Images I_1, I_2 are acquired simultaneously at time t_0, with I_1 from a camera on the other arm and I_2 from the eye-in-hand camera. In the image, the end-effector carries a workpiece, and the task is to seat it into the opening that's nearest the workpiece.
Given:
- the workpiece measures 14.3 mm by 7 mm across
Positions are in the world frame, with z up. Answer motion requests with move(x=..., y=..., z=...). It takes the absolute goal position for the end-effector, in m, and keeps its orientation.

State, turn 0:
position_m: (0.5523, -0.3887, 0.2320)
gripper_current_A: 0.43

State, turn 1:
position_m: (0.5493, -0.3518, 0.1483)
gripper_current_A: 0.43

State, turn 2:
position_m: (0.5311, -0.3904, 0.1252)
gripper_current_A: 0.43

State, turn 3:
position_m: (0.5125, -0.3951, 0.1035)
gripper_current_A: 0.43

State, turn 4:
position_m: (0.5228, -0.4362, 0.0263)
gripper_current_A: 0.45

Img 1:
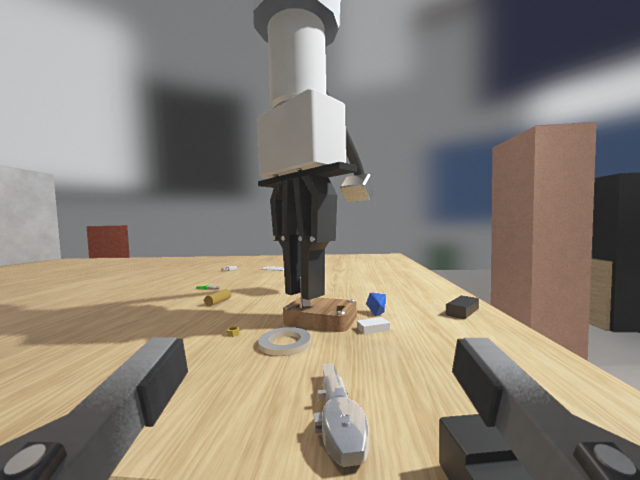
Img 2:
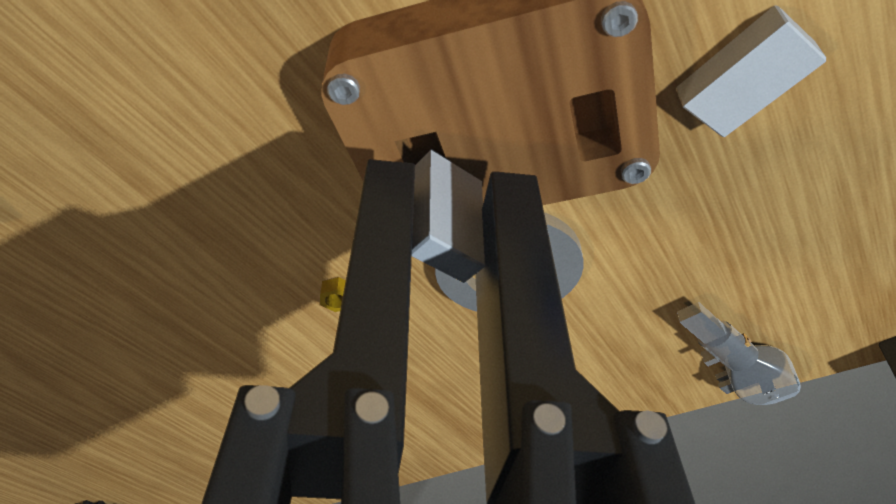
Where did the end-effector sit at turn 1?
(0.5493, -0.3518, 0.1483)
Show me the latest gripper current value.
0.45 A
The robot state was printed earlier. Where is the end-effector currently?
(0.5228, -0.4362, 0.0263)
